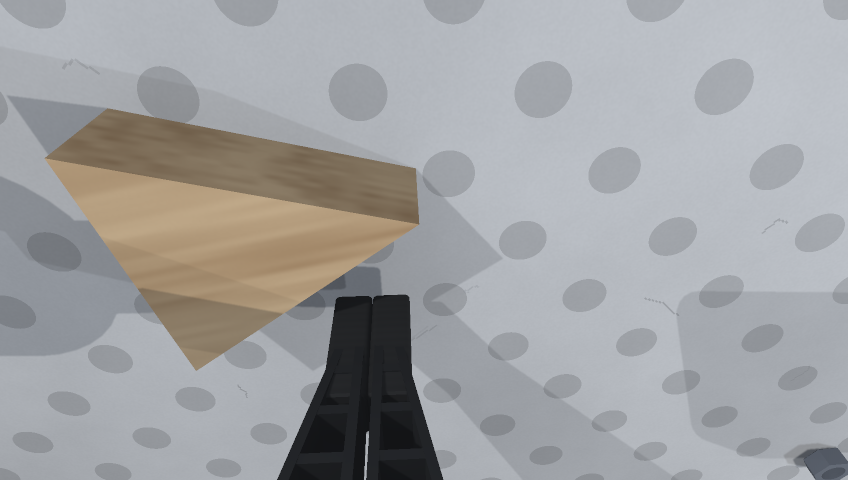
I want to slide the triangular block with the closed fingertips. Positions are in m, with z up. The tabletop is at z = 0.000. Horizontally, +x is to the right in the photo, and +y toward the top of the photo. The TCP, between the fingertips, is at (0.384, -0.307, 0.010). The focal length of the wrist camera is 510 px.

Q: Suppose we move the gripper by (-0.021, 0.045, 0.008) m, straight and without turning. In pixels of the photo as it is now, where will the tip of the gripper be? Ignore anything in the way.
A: (252, 178)

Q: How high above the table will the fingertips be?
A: 0.018 m

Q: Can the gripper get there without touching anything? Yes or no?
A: No

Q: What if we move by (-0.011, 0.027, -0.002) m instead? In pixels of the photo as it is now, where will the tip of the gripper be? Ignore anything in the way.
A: (320, 224)

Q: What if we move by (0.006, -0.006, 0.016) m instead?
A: (397, 378)

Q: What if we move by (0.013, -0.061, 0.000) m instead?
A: (422, 446)
